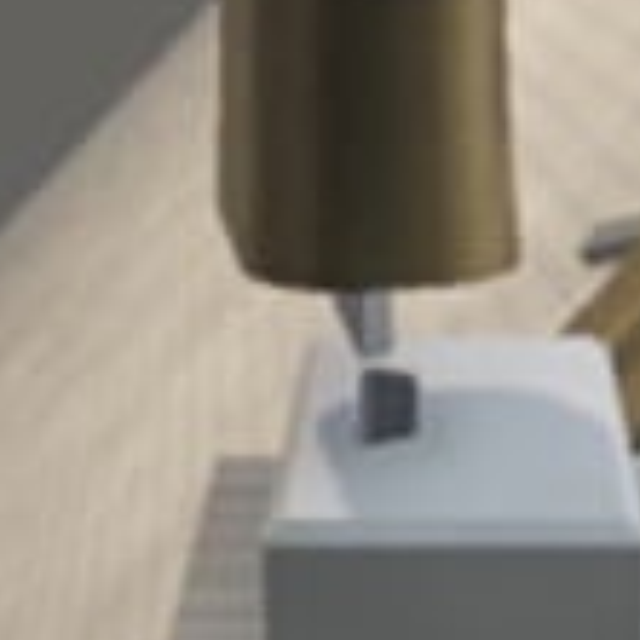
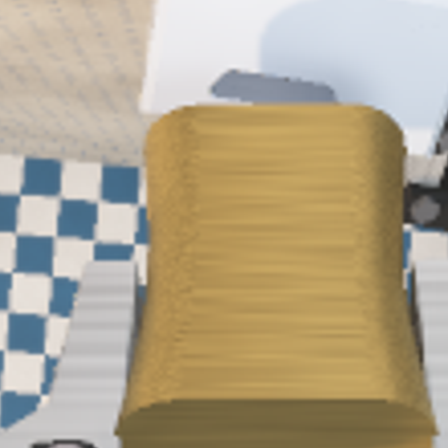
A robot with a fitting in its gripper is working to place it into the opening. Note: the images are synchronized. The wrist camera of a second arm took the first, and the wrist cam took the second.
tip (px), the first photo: (362, 329)
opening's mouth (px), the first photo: (385, 403)
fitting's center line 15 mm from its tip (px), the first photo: (359, 148)
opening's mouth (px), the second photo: (276, 93)
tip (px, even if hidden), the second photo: (274, 130)
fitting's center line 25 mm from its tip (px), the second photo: (275, 250)
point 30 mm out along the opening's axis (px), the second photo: (277, 232)
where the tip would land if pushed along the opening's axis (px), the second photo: (274, 103)
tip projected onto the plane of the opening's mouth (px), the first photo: (363, 403)
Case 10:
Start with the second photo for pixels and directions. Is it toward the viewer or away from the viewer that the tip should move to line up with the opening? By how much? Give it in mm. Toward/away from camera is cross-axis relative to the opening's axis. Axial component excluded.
1.7 mm toward
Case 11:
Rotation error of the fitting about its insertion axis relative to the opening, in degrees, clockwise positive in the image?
-12
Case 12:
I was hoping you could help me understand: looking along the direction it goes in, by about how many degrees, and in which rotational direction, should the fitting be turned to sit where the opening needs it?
12° clockwise
